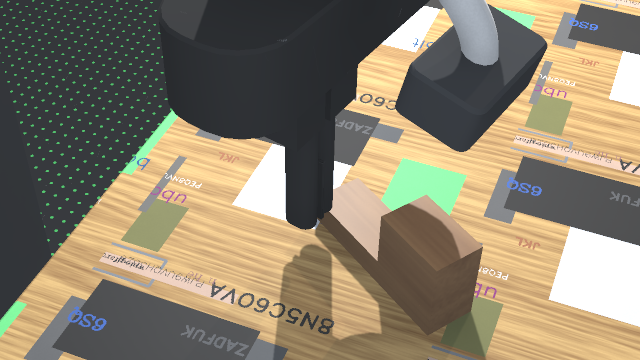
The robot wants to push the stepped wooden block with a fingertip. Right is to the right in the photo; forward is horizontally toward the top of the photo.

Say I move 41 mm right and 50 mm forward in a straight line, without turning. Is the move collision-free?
Yes.
